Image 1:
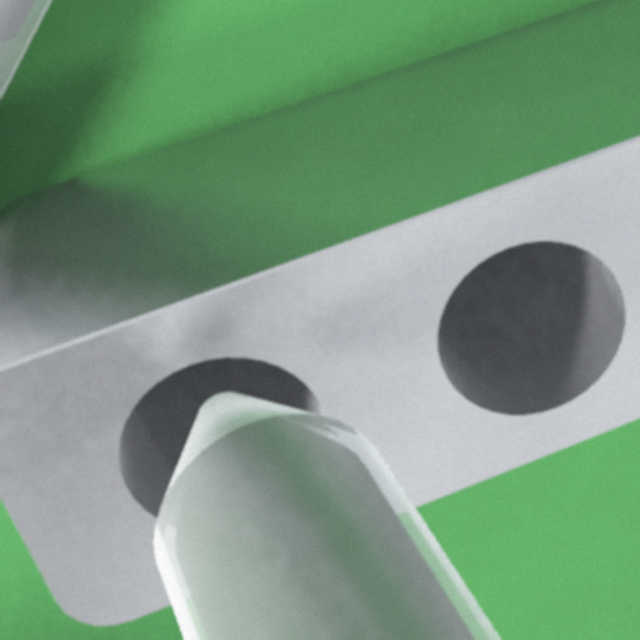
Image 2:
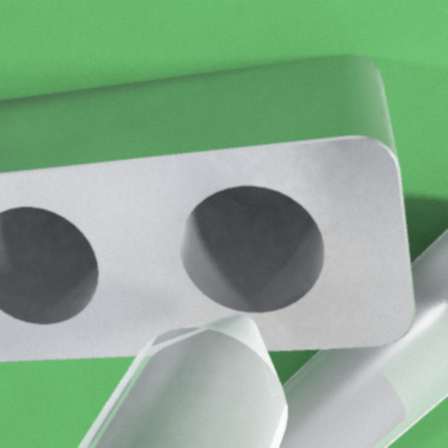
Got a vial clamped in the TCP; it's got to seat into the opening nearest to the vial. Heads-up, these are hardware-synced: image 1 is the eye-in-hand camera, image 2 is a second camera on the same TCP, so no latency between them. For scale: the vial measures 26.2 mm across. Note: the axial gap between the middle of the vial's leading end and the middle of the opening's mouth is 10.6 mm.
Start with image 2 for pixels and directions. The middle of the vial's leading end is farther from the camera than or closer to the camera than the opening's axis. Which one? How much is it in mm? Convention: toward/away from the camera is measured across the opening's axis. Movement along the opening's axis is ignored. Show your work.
Image 2: leading end at (240, 330), opening at (250, 250)
Image 1: leading end at (224, 415), opening at (225, 447)
Let g be the gap along the axis, d the offset away from image 2's camera, and s the offset to the right in image 2
s ≈ 0.1 mm
In image 2 it looks 14.8 mm out along the axis: 0.45 g + 0.89 d = 14.8
In image 1 it looks -3.8 mm out along the axis: 0.53 g - 0.85 d - 0.04 s = -3.8
Solving: g = 10.8 mm, d = 11.2 mm
Answer: 11.2 mm farther
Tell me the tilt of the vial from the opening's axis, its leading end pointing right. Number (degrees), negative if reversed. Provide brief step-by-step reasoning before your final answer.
Leading end at (240, 330)
30 mm back along its center line: (195, 420)
If it were straight, that would be at (226, 428)
The difference has a component of 31.3 px left
At about 6.49 px/mm, that's 31.3 / 6.49 = 4.8 mm
Its rear end leans asin(4.8 / 30) = 9° that way, so its leading end points right
Answer: 9
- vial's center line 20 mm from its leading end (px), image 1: (268, 502)
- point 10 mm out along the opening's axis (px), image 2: (247, 275)
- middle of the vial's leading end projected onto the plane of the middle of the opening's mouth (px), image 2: (244, 301)
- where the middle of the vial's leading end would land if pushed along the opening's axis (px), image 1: (218, 373)
